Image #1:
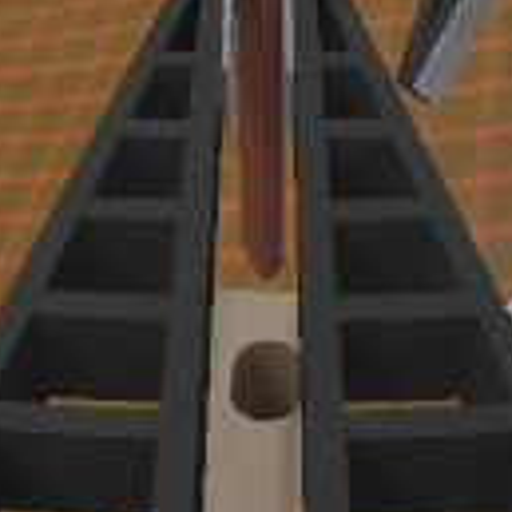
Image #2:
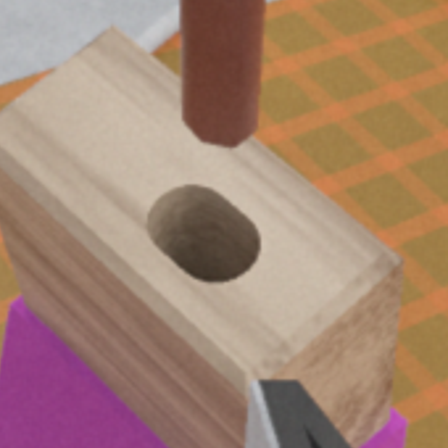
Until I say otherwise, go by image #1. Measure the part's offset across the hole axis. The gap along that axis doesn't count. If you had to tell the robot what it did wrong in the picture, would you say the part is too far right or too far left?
I'd say it's too far left.
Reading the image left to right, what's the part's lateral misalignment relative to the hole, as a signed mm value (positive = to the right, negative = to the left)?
-1 mm
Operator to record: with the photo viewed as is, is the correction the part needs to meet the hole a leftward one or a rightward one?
Rightward
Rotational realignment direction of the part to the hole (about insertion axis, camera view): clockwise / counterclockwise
clockwise
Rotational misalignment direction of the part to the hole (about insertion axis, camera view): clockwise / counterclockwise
counterclockwise
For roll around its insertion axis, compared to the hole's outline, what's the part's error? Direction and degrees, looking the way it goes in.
Counterclockwise 34°
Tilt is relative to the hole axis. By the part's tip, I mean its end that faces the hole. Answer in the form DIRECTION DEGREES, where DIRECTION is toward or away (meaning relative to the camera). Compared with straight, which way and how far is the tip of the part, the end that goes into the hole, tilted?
toward 5
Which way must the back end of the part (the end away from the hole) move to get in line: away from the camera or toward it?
Toward it
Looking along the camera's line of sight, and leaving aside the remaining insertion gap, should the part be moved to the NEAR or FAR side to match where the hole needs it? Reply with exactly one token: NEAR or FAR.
NEAR
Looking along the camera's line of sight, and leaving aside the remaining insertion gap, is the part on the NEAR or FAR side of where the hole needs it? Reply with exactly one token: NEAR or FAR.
FAR
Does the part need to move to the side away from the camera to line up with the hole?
No
